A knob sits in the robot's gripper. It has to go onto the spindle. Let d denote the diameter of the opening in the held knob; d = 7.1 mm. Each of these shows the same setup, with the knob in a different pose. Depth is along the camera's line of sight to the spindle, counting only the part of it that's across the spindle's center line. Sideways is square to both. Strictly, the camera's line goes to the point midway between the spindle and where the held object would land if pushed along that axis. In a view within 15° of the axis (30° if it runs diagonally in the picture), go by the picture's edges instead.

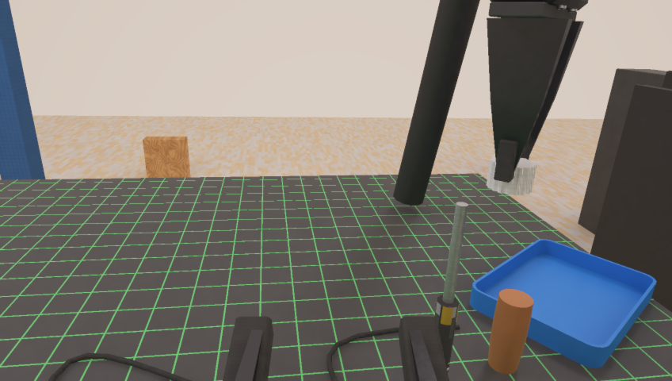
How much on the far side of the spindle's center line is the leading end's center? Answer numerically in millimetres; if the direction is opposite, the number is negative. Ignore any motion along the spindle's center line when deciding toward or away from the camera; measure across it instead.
23.7
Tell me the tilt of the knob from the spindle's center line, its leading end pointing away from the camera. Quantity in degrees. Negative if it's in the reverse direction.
0

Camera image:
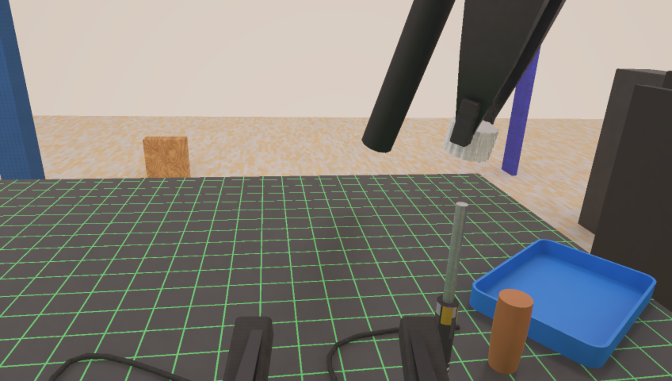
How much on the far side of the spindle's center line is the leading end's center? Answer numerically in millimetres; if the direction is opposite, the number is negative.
1.6
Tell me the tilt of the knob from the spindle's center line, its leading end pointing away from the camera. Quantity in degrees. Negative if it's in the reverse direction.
6

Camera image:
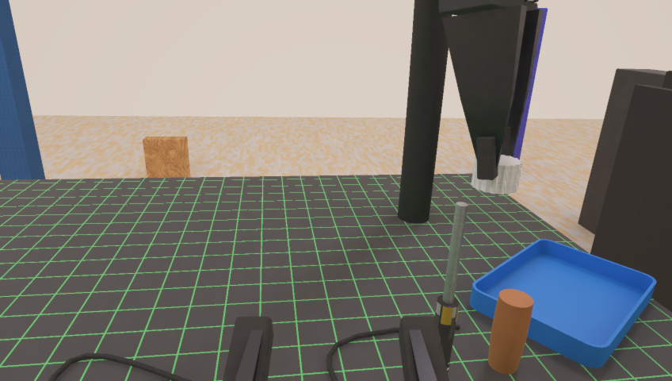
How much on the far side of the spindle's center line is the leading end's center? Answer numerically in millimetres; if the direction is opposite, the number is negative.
11.3
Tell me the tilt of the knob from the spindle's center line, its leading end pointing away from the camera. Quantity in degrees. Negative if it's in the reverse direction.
-1

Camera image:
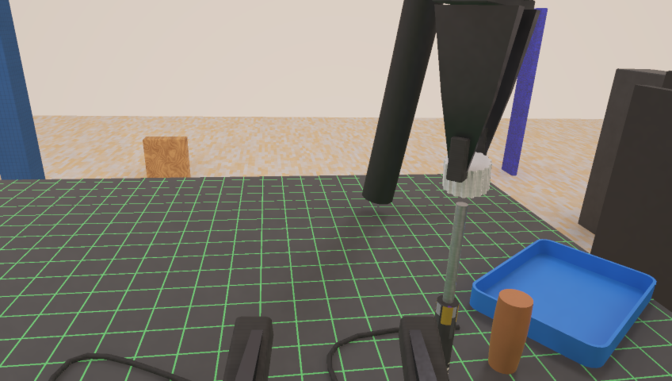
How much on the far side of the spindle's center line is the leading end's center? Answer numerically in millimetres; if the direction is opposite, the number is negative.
1.2
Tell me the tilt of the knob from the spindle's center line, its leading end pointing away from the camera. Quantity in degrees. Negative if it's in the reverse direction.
11

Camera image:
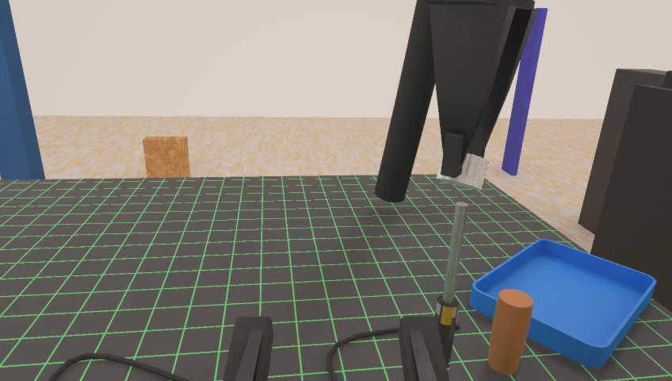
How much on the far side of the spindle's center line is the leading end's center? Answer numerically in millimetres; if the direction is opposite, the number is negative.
1.0
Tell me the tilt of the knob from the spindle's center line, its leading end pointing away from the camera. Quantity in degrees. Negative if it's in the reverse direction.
-23

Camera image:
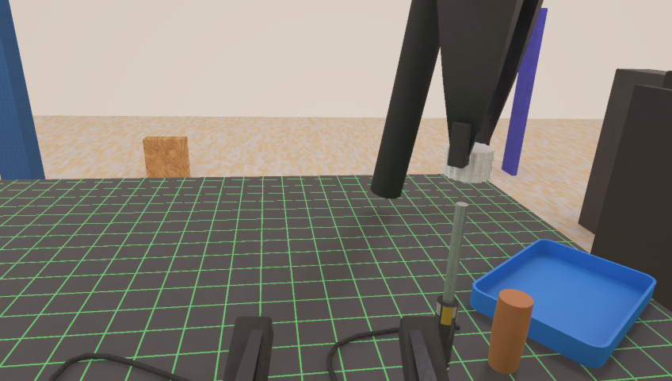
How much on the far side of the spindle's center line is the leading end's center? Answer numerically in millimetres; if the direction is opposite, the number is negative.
0.0
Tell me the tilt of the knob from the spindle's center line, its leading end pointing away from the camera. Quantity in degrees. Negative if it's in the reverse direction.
0

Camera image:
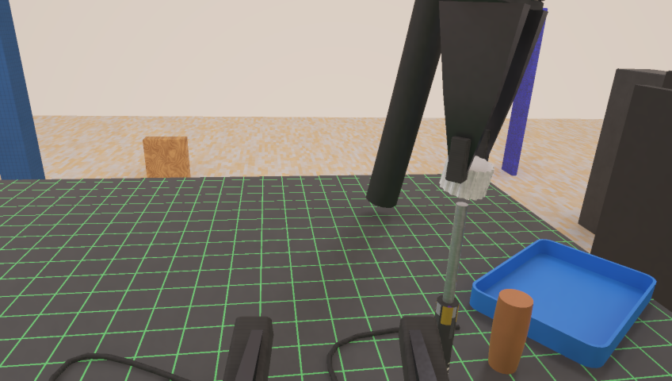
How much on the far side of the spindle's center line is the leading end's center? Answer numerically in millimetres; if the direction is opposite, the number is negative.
-5.1
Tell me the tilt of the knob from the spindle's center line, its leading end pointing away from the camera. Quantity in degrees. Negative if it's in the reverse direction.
4

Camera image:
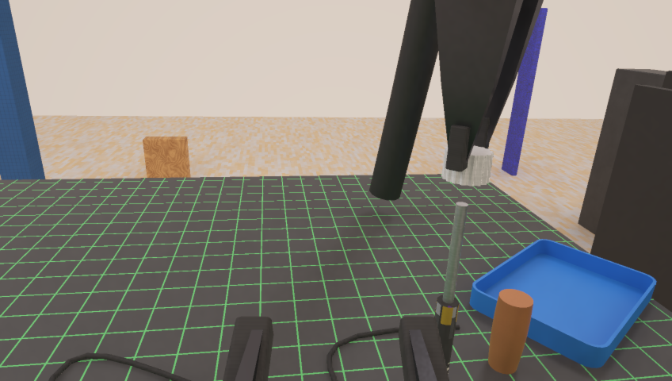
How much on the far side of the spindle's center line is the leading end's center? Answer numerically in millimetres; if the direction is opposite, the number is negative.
-3.7
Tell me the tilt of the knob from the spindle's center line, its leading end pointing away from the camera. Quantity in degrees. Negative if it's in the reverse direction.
-2
